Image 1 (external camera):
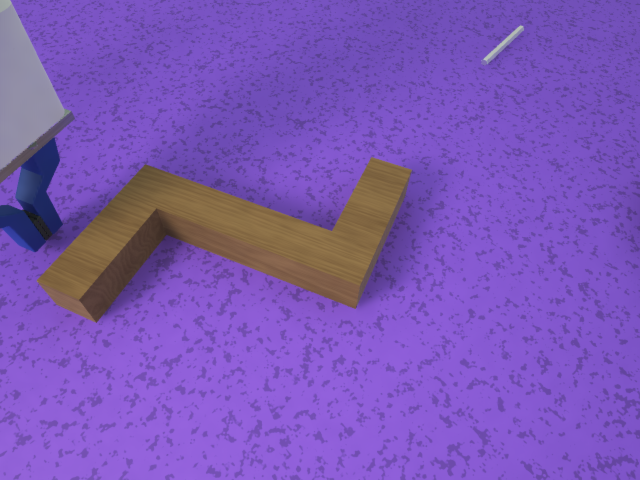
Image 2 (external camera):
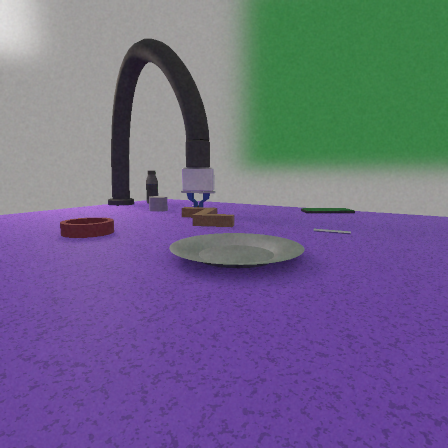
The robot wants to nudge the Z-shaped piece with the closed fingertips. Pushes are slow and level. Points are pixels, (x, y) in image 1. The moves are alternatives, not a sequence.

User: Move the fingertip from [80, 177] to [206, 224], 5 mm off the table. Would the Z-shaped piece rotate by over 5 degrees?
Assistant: No

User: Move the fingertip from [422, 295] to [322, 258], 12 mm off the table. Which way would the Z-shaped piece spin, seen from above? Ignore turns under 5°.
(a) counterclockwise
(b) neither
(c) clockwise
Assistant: b

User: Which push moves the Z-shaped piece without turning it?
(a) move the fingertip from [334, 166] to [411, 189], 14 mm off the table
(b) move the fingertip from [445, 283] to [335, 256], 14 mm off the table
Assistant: (b)
